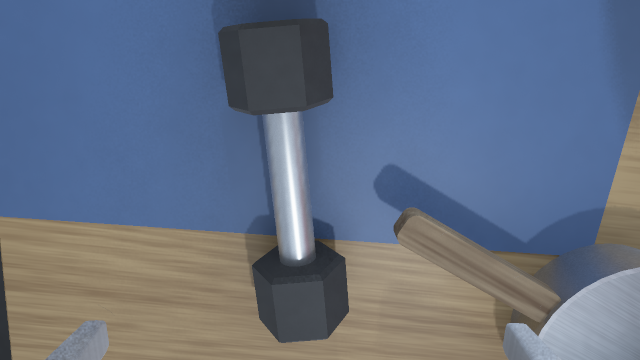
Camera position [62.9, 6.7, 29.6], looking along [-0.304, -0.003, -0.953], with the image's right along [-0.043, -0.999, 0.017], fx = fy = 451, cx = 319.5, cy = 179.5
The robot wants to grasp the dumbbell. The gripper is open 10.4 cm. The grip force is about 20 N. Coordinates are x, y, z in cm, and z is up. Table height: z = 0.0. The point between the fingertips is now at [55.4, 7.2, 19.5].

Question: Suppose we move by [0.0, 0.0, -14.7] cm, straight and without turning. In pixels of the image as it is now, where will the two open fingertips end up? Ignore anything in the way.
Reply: [218, 171] and [400, 174]

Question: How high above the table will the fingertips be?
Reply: 4.8 cm

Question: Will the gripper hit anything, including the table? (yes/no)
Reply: no

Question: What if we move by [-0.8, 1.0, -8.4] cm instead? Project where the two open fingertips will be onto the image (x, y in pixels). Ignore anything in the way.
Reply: [169, 231] and [403, 233]

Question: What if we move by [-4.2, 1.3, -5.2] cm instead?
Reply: [152, 342] and [411, 343]
